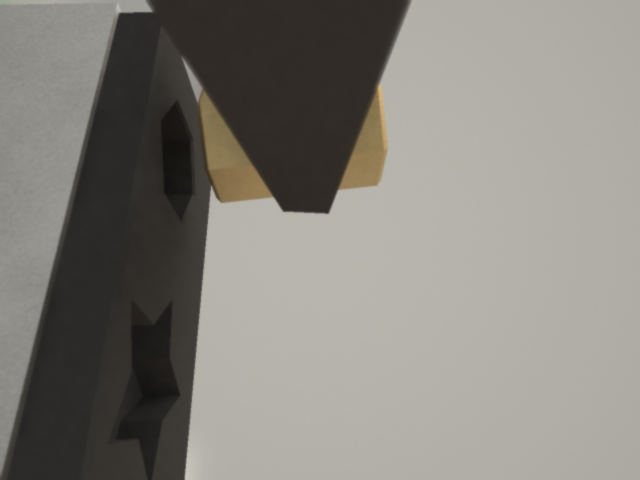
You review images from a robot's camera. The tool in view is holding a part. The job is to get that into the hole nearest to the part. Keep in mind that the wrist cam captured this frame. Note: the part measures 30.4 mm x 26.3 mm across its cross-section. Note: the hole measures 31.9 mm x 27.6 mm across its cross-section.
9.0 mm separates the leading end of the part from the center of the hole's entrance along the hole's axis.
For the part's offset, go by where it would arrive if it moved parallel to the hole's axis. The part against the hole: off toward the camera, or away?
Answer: toward the camera

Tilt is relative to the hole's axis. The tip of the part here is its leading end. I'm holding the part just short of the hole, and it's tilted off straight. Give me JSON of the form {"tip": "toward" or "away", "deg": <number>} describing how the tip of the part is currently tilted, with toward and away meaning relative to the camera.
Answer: {"tip": "toward", "deg": 3}

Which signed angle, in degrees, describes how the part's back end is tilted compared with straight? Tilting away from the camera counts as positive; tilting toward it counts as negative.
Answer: +3°

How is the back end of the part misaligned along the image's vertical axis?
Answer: Tilted up
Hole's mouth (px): (180, 162)
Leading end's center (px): (209, 144)
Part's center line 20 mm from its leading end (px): (287, 136)
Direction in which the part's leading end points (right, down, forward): [-0.99, 0.12, -0.05]
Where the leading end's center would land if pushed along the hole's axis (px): (174, 145)
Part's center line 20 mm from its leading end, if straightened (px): (287, 142)
